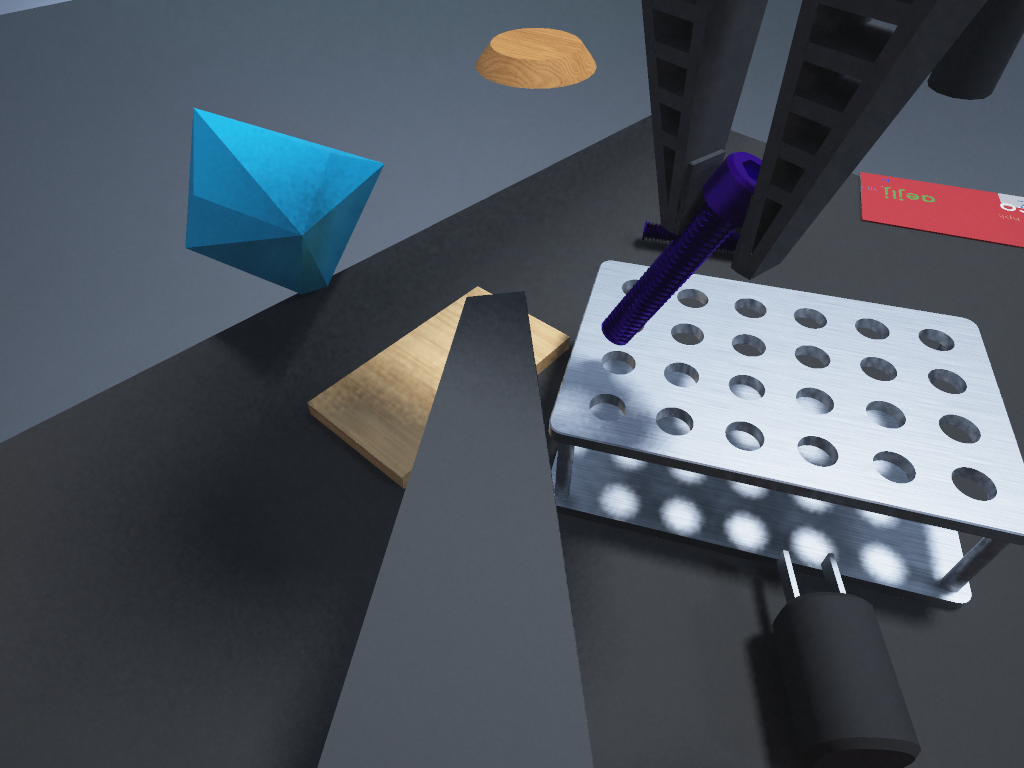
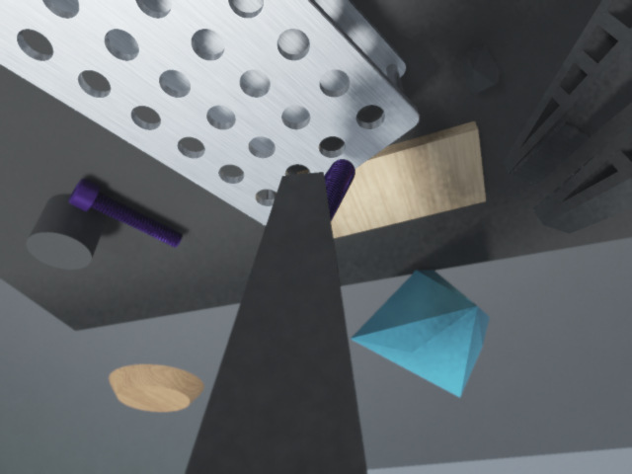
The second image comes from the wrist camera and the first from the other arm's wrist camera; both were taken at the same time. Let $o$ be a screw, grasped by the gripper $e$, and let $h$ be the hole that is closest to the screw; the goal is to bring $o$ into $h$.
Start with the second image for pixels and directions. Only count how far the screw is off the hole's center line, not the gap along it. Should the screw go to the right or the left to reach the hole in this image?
The left
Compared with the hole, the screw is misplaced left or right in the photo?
Right
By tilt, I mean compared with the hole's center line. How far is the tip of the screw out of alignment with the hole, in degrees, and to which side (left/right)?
14 degrees, right
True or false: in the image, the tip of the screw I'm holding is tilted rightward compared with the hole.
True
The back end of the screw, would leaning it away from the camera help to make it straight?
Yes
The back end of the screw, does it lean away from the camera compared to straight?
No
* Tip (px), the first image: [614, 332]
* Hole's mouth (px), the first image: [618, 362]
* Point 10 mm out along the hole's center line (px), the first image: [622, 339]
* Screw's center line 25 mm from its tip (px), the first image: [663, 278]
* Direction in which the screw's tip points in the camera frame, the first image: [-0.40, 0.52, 0.75]
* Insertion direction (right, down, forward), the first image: [0.00, 0.70, 0.71]
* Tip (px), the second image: [343, 170]
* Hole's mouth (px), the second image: [332, 147]
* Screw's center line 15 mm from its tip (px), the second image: [334, 186]
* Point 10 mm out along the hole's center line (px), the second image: [333, 163]
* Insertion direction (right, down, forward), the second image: [-0.01, -0.76, 0.65]
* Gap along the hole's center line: 14.4 mm
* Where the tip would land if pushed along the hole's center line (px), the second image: [341, 146]
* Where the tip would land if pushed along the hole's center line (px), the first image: [609, 367]
